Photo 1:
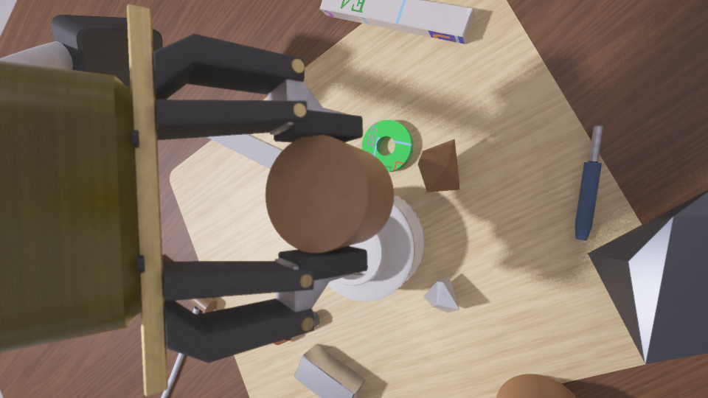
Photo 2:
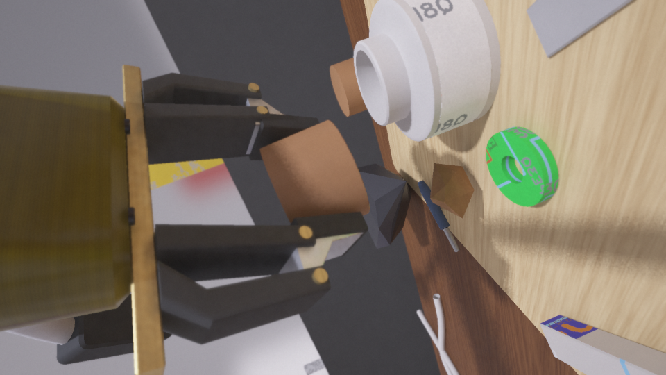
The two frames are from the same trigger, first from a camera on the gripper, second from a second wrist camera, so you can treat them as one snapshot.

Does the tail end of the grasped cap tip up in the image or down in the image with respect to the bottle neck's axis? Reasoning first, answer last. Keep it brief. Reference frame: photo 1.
Leading end at (347, 196)
30 mm back along its center line: (313, 193)
If it were straight, that would be at (313, 197)
The difference has a component of 3.8 px up in the image
At about 2.69 px/mm, that's 3.8 / 2.69 = 1.4 mm
Its tail end leans asin(1.4 / 30) = 3° that way, so its leading end points down in the image
Answer: Up

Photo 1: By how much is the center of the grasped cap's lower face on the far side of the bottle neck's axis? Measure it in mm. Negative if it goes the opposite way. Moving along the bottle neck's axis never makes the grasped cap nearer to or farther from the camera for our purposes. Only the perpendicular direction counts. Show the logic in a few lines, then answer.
Photo 1: leading end at (347, 196), bottle neck at (348, 250)
Photo 2: leading end at (347, 167), bottle neck at (369, 86)
Let g be the gap along the axis, d the offset away from photo 1's camera, and s the offset downward in photo 1
s ≈ -25.7 mm
In photo 1 it looks -8.5 mm out along the axis: 0.45 g + 0.88 d + 0.14 s = -8.5
In photo 2 it looks 19.0 mm out along the axis: 0.96 g - 0.15 d + 0.23 s = 19.0
Solving: g = 23.2 mm, d = -17.4 mm
Answer: -17.4
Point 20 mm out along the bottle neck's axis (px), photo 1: (330, 257)
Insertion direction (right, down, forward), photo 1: [0.41, -0.03, 0.91]
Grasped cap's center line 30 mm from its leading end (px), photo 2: (283, 195)
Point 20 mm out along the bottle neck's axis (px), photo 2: (327, 101)
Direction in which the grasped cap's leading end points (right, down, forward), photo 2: [0.91, -0.40, 0.09]
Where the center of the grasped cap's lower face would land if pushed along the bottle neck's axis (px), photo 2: (396, 148)
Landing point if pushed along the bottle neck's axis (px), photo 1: (367, 195)
